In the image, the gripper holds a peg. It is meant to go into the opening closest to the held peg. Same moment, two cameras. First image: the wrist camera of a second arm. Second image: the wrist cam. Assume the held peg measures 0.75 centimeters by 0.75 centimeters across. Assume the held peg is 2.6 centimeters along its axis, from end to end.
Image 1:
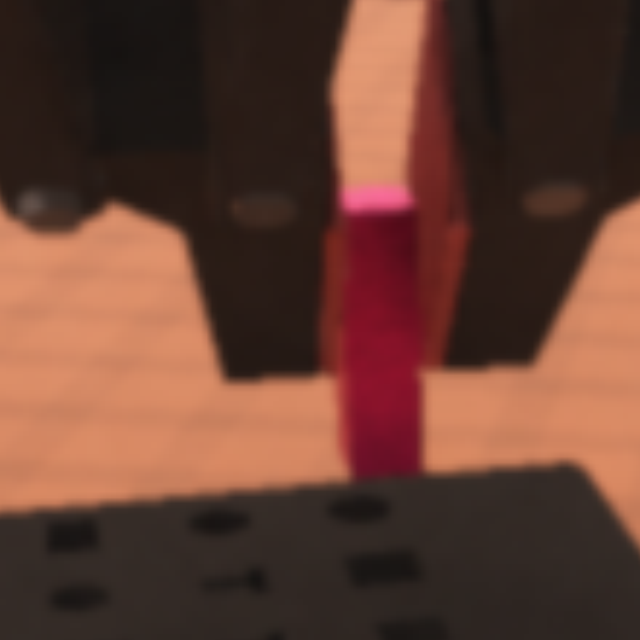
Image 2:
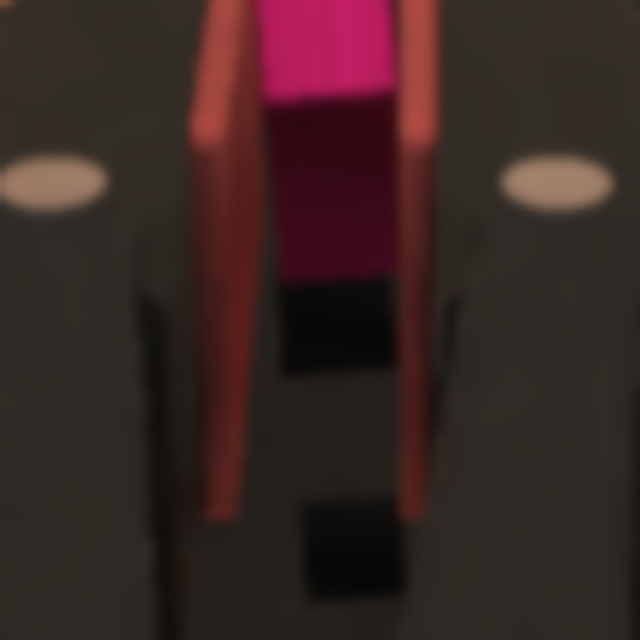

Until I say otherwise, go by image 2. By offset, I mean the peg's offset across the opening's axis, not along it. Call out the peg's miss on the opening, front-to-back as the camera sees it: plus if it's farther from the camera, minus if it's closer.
+2.2 mm
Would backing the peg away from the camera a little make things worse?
Yes
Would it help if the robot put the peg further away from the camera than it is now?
No
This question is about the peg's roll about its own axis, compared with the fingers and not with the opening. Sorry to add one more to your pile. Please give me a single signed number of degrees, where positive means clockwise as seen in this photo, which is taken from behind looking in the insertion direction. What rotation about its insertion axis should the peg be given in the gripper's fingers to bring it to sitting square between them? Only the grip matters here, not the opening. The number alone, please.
5
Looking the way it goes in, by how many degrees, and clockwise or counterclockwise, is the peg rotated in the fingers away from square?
It's rotated 5° counterclockwise away from square.
